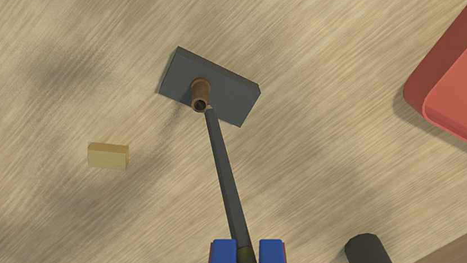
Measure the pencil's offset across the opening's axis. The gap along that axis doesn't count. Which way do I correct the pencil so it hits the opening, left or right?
left
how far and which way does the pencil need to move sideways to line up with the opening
6.3 mm left
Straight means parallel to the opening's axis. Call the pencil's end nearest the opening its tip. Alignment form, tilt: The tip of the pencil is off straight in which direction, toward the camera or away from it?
The tip is off straight by 3.7° toward the camera.
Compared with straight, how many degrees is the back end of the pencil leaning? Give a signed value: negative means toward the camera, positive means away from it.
+3.7°
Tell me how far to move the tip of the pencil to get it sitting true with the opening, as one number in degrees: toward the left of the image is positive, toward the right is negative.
-7.5°
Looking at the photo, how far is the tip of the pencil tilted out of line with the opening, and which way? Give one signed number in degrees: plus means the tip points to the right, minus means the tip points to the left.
-7.5°
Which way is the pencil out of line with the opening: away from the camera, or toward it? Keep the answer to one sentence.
It is out of line toward the camera.
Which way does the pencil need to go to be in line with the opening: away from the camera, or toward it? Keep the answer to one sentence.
It needs to go away from the camera.
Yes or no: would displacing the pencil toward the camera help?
No
